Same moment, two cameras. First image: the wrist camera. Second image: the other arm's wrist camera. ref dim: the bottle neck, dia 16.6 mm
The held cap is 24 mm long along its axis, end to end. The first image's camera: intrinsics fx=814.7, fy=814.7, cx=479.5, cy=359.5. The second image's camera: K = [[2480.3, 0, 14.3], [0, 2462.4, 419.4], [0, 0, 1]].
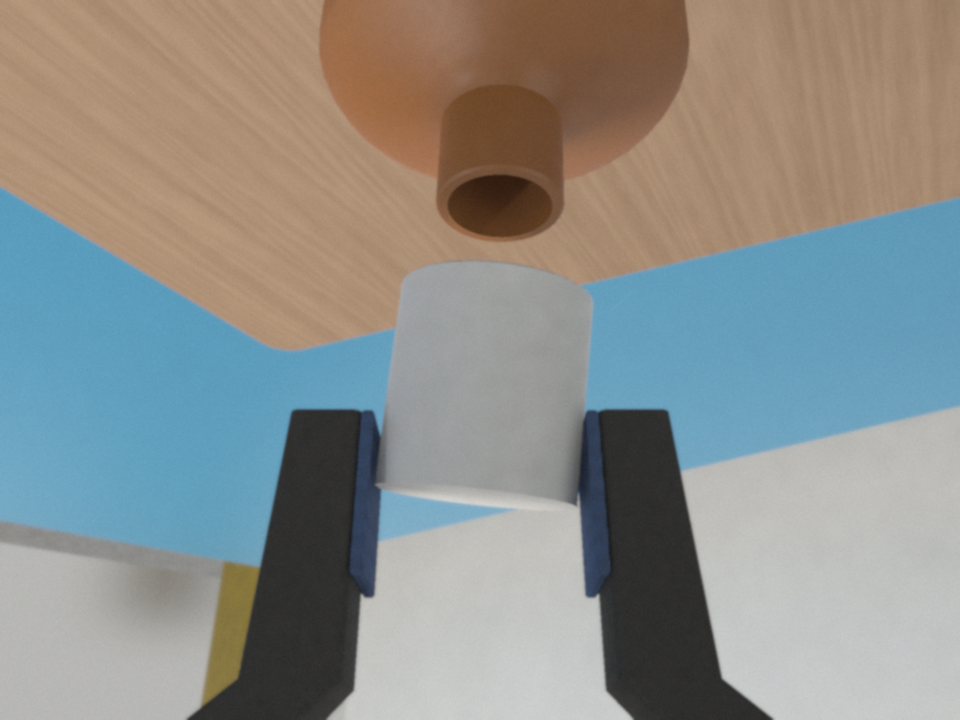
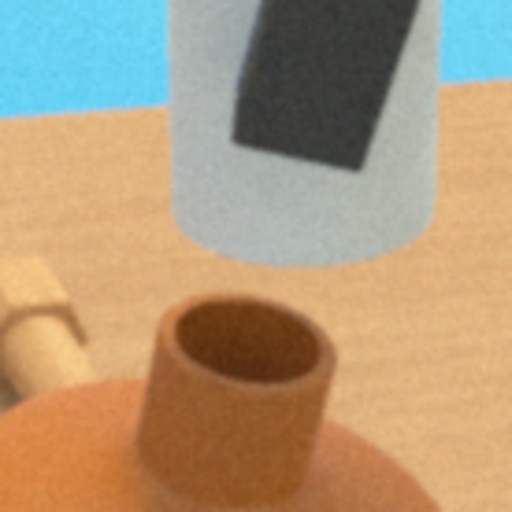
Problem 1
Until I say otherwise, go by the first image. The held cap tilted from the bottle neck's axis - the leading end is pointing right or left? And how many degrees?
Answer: Right, 5 degrees

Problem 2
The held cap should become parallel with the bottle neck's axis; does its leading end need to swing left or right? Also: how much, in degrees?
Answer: Left, 5 degrees

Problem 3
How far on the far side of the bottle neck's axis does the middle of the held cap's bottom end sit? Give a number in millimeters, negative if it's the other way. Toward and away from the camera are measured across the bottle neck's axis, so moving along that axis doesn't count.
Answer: -2.2

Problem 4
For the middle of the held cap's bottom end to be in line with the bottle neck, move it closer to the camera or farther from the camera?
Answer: Farther

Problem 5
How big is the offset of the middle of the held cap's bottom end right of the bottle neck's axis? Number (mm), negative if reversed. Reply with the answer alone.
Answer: -0.1

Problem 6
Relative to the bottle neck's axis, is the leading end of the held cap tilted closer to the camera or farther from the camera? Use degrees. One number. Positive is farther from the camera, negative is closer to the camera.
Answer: -11

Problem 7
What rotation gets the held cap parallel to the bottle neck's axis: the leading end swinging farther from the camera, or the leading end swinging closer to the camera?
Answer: Farther
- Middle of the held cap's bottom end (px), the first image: (497, 295)
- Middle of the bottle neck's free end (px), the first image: (499, 207)
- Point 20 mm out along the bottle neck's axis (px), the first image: (497, 346)
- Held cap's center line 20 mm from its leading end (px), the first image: (479, 461)
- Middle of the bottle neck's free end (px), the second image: (247, 340)
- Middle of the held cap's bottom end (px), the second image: (302, 211)
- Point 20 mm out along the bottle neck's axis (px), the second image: (290, 151)
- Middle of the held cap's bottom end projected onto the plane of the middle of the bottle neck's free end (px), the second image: (271, 344)
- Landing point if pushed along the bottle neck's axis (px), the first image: (499, 197)
